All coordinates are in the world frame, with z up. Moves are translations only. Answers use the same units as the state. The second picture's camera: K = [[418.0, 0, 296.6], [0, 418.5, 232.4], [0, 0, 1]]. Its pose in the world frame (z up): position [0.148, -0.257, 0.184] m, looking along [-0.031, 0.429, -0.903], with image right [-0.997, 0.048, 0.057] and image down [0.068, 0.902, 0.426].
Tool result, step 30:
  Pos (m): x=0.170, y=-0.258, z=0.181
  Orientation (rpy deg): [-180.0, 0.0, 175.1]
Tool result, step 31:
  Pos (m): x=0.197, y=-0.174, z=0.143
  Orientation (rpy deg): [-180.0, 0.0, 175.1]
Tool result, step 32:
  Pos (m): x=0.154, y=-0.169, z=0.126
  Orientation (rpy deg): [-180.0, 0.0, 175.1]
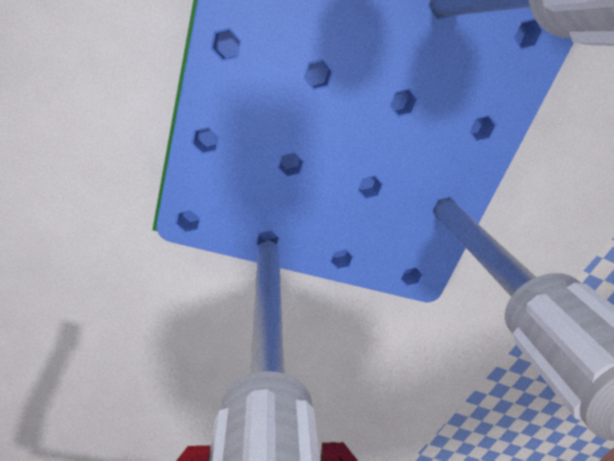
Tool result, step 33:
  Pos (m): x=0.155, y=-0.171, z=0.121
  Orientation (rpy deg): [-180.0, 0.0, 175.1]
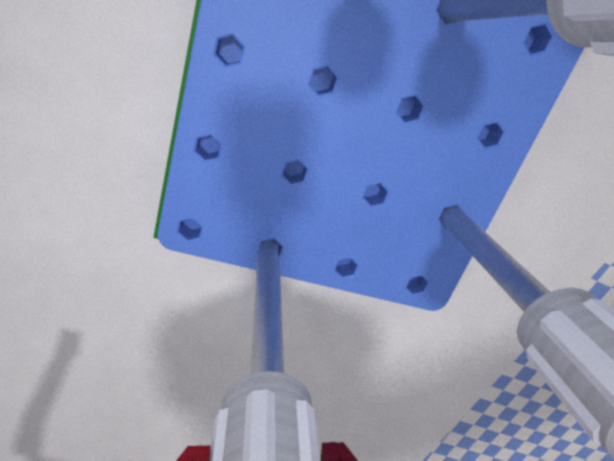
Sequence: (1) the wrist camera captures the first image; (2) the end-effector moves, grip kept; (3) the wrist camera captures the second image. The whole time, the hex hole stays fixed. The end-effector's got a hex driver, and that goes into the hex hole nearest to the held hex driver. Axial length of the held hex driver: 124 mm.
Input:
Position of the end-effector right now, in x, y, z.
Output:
x=0.155, y=-0.171, z=0.121

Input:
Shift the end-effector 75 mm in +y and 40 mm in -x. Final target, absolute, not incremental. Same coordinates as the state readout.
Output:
x=0.115, y=-0.096, z=0.121

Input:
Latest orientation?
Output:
[-180.0, 0.0, 175.1]

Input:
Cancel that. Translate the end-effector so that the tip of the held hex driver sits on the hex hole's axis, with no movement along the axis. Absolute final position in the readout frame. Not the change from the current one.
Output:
x=0.154, y=-0.170, z=0.121
